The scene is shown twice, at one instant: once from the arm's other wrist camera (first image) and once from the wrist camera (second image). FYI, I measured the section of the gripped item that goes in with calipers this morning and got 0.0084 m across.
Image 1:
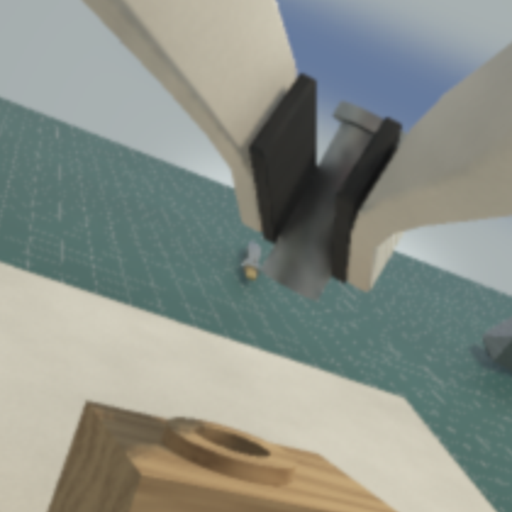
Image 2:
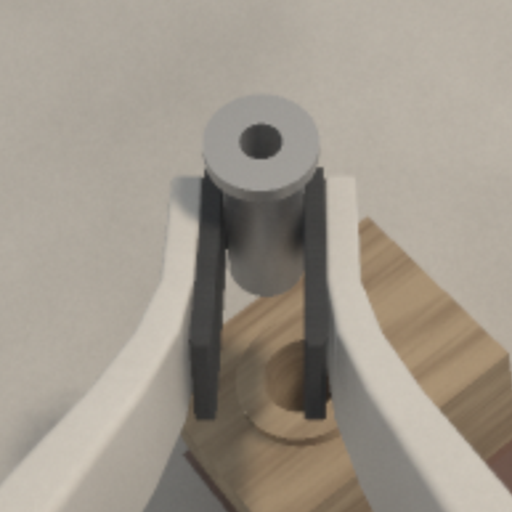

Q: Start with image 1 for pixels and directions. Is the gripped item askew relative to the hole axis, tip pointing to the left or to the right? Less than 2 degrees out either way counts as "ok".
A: Left

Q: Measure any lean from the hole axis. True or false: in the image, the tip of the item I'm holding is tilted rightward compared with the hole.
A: False

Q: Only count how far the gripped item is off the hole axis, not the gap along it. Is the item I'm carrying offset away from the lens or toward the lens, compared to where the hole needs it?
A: It's offset away from the lens.

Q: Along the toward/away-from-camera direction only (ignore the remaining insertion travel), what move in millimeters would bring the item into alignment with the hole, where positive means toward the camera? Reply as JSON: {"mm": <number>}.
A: {"mm": 3.5}

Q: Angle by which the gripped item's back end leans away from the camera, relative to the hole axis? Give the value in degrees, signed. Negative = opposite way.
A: -4.5

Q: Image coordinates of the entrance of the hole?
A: (232, 441)

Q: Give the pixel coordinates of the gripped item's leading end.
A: (289, 285)

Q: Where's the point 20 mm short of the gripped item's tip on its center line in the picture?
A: (363, 149)

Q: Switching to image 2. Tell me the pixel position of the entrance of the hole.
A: (303, 375)

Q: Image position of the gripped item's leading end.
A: (266, 263)

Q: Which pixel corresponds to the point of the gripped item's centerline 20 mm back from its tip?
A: (262, 164)

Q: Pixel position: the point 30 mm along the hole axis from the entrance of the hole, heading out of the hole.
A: (248, 245)

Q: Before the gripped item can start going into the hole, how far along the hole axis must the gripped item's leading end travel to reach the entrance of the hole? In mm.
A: 20.5 mm

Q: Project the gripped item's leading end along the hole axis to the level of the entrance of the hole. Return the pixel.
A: (301, 349)

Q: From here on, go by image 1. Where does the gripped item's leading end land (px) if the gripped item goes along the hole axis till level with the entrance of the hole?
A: (238, 437)
